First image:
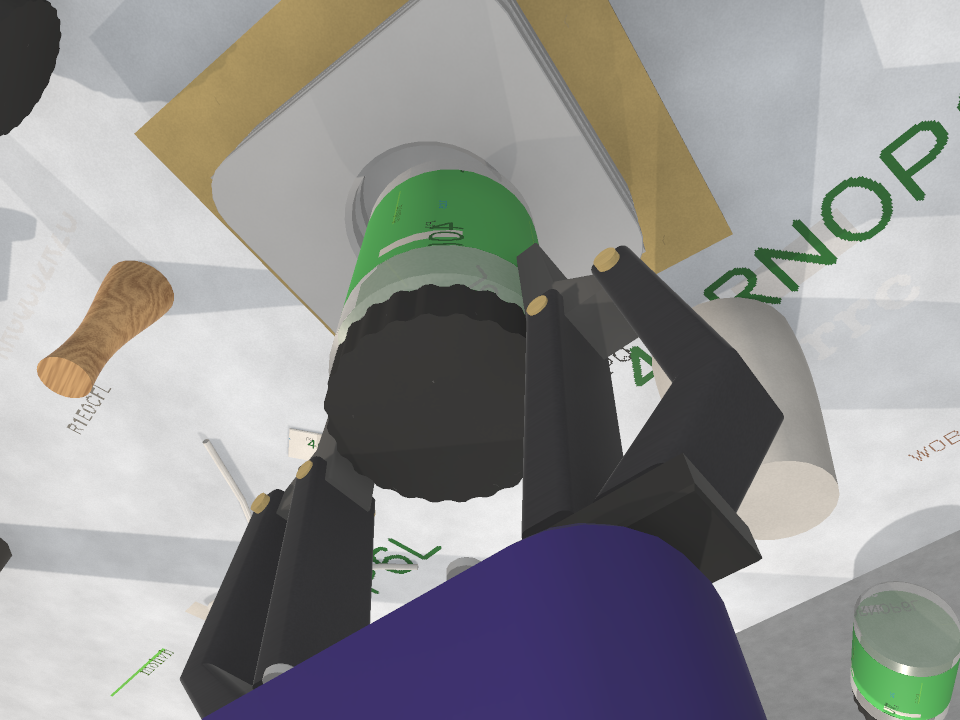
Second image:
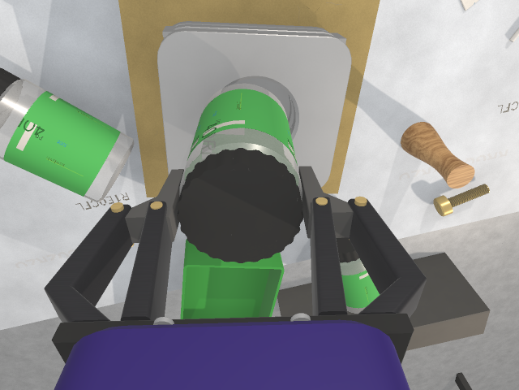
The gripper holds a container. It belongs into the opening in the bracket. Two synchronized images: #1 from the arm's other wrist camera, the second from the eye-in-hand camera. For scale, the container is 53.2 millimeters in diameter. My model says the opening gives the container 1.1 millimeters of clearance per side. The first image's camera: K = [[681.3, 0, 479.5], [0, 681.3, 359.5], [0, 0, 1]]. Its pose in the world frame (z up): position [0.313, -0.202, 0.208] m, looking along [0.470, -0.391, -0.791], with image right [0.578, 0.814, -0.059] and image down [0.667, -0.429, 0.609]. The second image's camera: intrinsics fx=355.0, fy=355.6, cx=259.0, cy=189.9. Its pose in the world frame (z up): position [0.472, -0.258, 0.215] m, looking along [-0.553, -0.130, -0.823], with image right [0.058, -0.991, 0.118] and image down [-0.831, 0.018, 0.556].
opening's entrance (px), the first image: [432, 228]
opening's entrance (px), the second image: [254, 122]
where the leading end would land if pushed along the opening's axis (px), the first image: [455, 223]
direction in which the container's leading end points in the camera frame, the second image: [-0.02, -0.56, 0.83]
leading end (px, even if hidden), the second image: [244, 125]
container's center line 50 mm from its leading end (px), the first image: [449, 318]
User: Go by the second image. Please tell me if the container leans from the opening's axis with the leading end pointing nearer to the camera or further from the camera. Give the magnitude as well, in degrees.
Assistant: further, 1°
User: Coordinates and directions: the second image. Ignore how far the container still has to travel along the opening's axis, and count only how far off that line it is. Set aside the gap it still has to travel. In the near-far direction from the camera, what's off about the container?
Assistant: It's too near the camera.
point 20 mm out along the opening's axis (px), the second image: [257, 135]
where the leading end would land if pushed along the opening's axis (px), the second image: [242, 118]
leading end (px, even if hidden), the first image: [452, 239]
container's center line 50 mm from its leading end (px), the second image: [242, 166]
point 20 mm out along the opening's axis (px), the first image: [425, 257]
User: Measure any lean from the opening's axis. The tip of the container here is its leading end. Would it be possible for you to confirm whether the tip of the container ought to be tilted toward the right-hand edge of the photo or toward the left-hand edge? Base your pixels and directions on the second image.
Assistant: It ought to be tilted toward the left-hand edge.
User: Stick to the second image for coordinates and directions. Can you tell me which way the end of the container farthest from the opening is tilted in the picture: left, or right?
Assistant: Left
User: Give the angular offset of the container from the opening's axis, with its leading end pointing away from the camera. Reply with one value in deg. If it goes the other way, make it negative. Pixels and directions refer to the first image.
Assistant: 4
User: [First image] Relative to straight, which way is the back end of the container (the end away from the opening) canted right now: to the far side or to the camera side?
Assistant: Camera side
